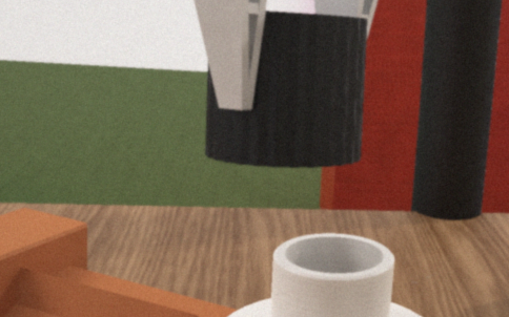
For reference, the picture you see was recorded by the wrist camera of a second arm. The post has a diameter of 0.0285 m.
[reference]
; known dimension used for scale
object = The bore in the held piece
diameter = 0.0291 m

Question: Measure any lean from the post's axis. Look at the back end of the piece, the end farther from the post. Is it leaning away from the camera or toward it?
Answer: Away
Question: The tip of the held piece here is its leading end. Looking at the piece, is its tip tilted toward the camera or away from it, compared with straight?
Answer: toward
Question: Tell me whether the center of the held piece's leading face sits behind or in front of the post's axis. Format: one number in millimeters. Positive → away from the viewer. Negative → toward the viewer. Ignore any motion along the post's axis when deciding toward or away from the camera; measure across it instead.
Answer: -6.4
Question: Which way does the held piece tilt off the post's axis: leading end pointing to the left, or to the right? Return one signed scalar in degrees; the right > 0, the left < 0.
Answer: 0.9
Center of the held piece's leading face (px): (284, 156)
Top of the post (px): (334, 254)
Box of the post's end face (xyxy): [276, 233, 391, 277]
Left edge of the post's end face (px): (276, 252)
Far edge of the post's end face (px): (334, 233)
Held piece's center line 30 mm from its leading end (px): (289, 20)
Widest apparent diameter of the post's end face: 116 px
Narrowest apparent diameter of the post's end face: 43 px
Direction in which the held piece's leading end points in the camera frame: [-0.06, 0.99, 0.10]
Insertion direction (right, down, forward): [-0.10, 0.97, 0.22]
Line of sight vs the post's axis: 68.1°
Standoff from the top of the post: 25.4 mm
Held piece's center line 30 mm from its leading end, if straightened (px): (291, 21)
